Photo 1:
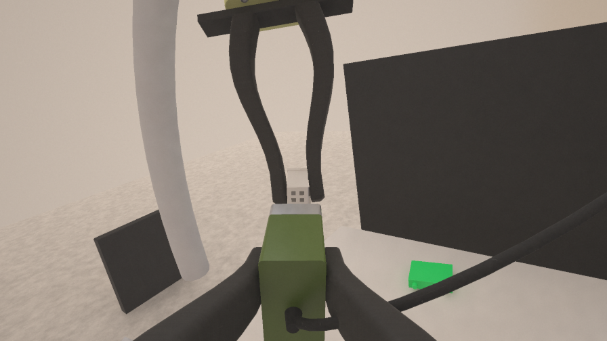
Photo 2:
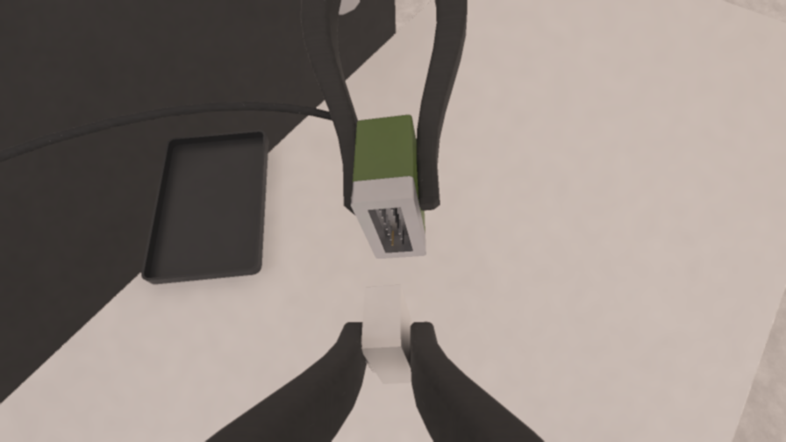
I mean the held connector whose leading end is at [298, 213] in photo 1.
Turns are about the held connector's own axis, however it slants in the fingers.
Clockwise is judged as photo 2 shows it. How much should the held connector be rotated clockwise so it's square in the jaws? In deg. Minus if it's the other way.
+8
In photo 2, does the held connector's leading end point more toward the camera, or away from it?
away
